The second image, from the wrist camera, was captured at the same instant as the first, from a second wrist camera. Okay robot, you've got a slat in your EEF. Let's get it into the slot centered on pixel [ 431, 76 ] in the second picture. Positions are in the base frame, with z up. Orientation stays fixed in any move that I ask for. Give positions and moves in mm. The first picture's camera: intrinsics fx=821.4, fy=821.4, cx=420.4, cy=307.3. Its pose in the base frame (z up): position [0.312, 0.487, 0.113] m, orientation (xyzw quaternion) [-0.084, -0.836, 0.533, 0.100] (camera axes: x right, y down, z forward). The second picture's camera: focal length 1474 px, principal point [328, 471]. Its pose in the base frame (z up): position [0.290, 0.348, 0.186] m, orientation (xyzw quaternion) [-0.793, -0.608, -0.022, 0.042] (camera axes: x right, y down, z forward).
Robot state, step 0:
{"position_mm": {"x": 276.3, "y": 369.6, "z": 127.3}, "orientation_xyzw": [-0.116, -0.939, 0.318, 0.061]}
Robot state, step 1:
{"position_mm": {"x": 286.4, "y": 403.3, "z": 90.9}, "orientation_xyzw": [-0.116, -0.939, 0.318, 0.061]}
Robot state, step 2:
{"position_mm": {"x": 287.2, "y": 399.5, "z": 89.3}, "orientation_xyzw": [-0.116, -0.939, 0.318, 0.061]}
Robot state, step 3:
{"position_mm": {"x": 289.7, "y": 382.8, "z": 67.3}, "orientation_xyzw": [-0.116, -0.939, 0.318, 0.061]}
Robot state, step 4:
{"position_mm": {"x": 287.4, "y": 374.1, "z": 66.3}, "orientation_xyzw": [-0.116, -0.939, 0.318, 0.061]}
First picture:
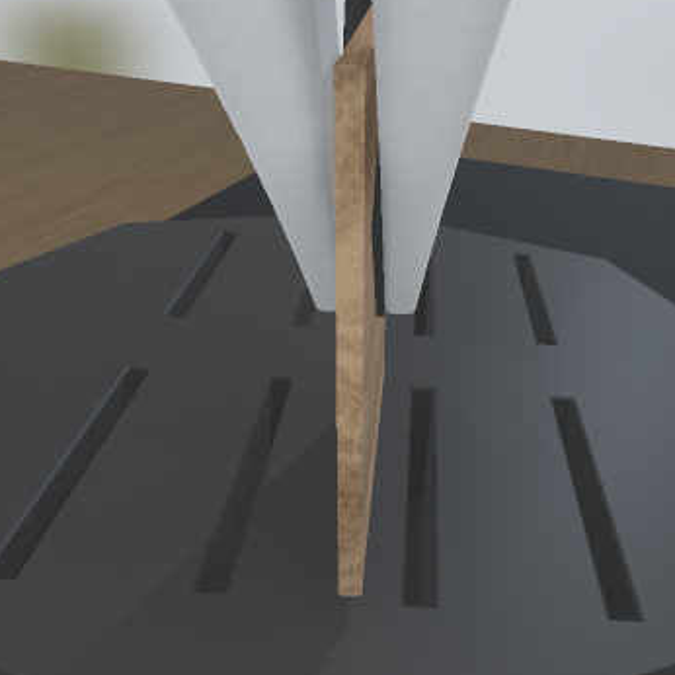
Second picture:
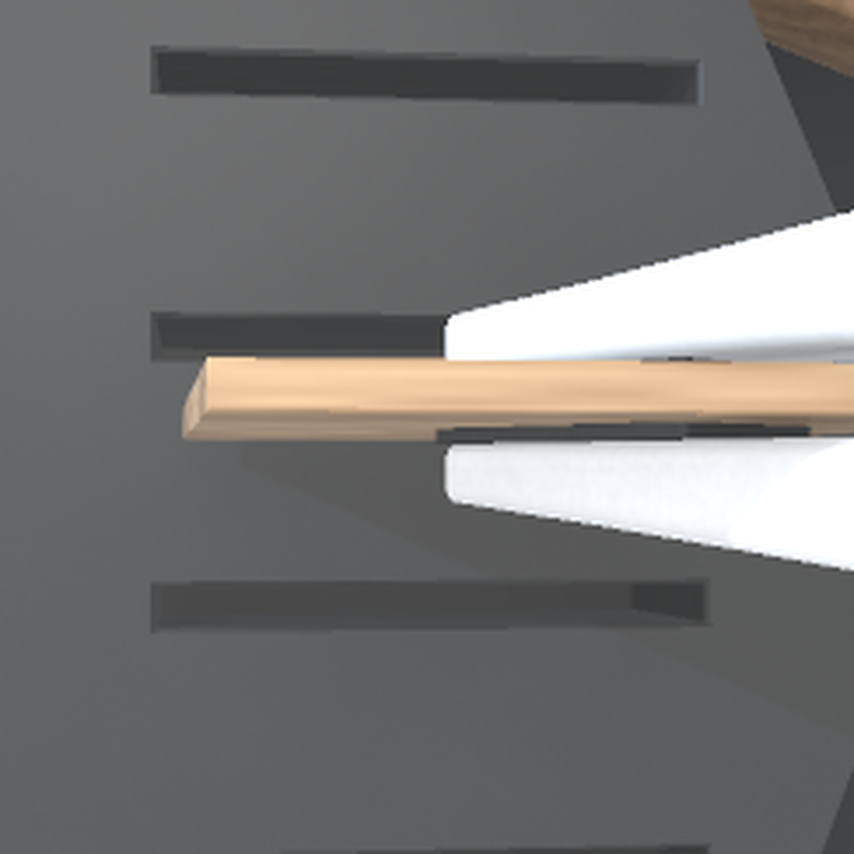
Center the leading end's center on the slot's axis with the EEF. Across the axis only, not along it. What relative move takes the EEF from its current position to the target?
{"x": -37.3, "y": 7.5, "z": 0.0}
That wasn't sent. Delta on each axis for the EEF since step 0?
{"x": 11.1, "y": 4.5, "z": -61.0}
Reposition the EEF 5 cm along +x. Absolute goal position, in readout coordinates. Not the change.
{"x": 337.4, "y": 374.1, "z": 66.3}
